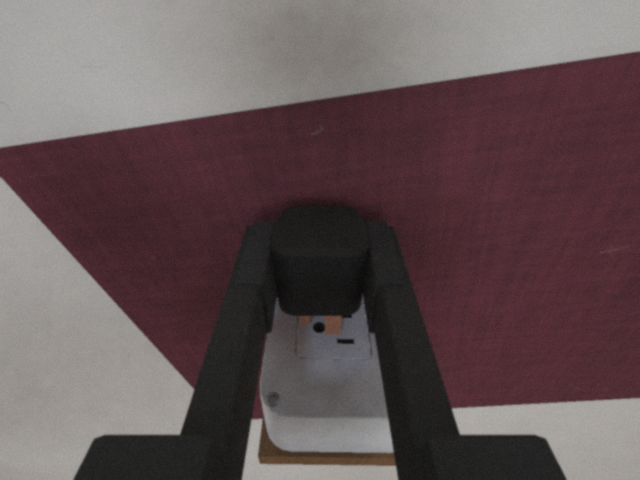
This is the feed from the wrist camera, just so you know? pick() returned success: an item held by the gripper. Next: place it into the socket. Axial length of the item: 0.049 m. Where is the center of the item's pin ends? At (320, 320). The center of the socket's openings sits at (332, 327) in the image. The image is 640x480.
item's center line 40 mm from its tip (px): (320, 247)
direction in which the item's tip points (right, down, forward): [0.00, 0.79, 0.61]
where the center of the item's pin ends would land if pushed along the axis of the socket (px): (319, 326)

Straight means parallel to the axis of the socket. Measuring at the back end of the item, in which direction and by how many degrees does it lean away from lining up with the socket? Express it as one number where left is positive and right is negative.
+3°

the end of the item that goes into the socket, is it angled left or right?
right

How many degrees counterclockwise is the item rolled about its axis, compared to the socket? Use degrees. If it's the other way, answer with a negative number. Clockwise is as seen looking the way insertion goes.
0

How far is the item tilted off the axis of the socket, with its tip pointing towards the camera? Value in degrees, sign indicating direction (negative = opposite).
3
